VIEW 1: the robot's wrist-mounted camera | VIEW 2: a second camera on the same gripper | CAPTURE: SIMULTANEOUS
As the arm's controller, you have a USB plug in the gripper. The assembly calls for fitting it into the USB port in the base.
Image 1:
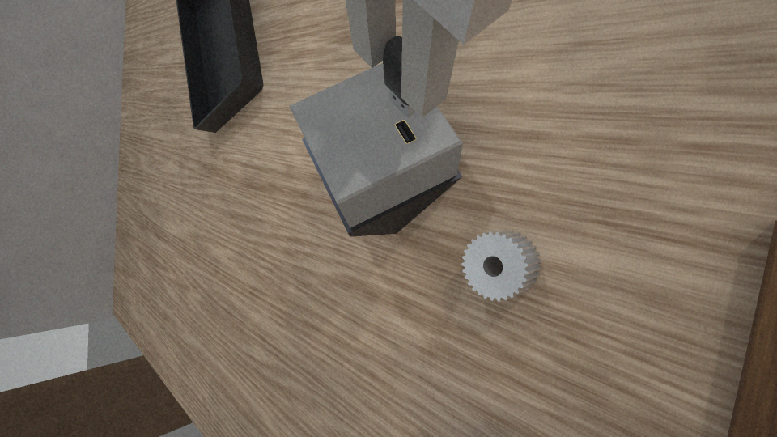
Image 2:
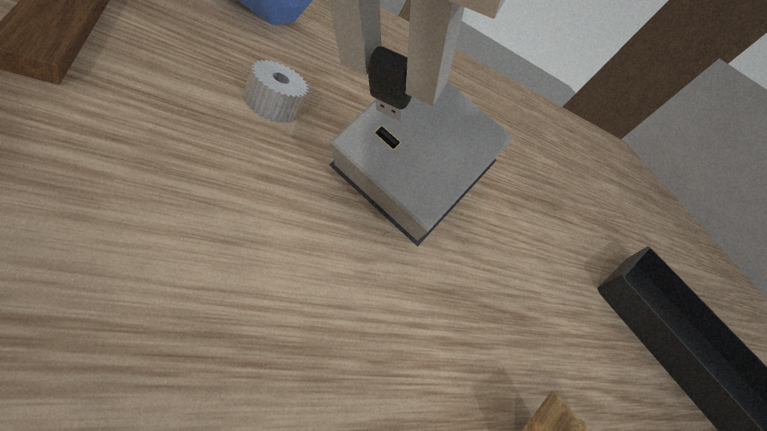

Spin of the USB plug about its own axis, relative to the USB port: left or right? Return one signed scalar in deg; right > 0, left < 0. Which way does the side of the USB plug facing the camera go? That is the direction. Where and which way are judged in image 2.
13.4

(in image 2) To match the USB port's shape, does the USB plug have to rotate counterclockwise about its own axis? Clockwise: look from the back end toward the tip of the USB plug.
No

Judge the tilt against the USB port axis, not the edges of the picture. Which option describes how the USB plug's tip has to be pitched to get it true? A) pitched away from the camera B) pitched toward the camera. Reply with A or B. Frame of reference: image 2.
A

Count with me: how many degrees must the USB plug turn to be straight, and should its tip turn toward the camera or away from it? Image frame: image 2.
3.2 degrees, away from the camera.

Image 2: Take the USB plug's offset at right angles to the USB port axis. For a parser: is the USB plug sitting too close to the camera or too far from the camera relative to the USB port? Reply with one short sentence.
It is too far from the camera.

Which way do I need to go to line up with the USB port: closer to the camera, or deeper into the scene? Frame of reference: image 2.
Closer to the camera.

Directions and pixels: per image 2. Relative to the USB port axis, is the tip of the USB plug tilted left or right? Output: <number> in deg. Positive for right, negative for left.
5.6

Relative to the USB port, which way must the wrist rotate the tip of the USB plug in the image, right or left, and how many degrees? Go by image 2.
Left, 5.6 degrees
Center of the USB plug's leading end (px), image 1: (402, 106)
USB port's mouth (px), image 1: (405, 131)
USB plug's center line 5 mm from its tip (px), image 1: (402, 99)
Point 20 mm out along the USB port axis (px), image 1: (403, 104)
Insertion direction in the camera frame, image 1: [0.09, 0.36, 0.93]
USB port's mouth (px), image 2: (387, 137)
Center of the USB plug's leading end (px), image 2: (390, 112)
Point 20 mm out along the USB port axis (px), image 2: (391, 118)
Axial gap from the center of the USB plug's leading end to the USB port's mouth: 21.6 mm
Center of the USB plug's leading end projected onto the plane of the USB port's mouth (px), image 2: (387, 133)
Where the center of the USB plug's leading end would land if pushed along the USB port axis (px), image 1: (404, 135)

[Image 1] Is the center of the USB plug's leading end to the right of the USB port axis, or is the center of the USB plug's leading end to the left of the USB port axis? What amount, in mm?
0.6 mm left

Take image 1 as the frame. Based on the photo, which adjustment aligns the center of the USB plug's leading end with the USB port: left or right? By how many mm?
0.6 mm right
